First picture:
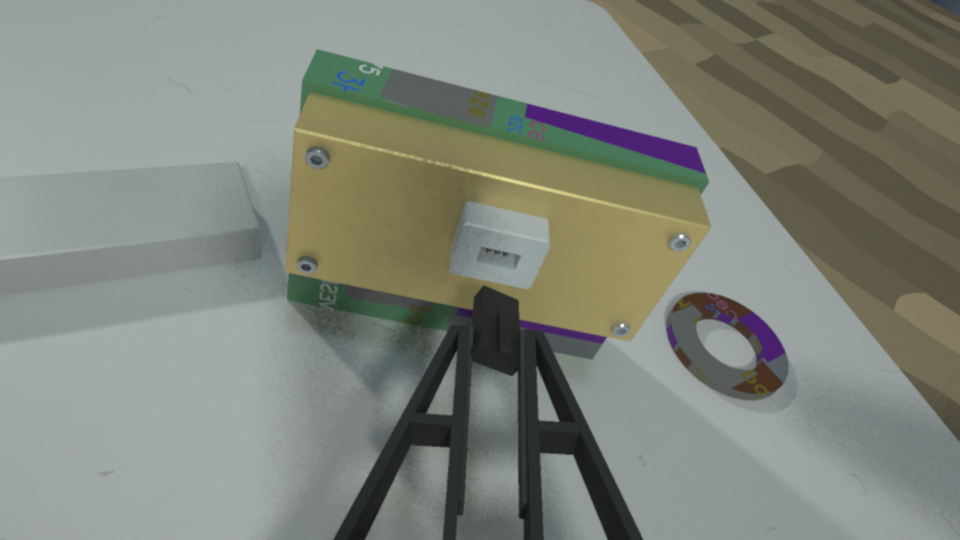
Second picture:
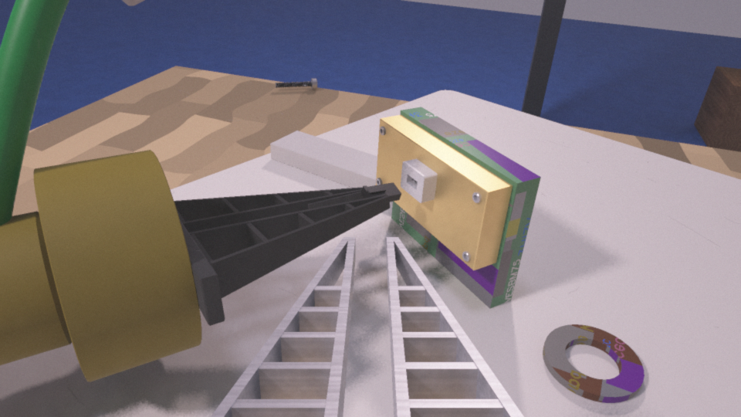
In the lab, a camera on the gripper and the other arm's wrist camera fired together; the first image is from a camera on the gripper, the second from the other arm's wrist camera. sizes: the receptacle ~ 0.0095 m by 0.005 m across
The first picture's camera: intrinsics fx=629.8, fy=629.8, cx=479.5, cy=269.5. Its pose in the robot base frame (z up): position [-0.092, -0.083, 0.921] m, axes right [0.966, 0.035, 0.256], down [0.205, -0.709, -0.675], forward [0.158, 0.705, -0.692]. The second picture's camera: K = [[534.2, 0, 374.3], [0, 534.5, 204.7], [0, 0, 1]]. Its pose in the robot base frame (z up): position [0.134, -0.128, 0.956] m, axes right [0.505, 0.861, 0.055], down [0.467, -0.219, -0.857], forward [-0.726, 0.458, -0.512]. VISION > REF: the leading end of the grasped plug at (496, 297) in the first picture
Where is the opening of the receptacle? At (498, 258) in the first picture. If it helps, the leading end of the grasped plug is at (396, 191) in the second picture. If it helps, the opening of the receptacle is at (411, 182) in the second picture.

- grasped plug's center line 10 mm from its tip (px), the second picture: (380, 194)
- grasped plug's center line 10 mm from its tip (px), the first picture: (496, 330)

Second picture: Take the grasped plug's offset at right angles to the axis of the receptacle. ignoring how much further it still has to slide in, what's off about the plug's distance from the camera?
it's too far

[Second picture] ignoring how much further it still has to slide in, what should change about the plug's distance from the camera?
make it closer

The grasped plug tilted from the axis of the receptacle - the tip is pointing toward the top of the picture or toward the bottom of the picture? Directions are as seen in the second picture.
down

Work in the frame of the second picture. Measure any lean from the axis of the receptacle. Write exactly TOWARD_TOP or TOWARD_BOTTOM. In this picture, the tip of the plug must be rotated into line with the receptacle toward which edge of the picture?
TOWARD_TOP
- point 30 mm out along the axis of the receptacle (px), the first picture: (496, 365)

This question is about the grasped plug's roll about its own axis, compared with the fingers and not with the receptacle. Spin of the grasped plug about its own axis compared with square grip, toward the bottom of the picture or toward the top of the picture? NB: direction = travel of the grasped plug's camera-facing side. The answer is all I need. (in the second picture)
down
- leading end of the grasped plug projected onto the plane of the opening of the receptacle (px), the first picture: (496, 267)

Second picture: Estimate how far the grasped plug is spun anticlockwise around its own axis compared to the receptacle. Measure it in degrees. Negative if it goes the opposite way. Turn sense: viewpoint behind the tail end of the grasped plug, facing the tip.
-15

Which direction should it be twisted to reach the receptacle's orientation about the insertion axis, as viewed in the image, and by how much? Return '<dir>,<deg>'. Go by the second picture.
counterclockwise,15
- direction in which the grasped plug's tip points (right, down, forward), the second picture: [0.86, -0.16, 0.49]
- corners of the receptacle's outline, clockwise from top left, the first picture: (481, 246), (521, 255), (514, 270), (475, 261)
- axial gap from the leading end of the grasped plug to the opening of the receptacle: 9.4 mm
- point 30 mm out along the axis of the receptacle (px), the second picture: (362, 194)
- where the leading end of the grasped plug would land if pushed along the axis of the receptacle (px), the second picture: (411, 187)

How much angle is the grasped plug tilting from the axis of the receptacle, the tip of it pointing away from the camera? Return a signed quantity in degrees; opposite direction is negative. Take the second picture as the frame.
2
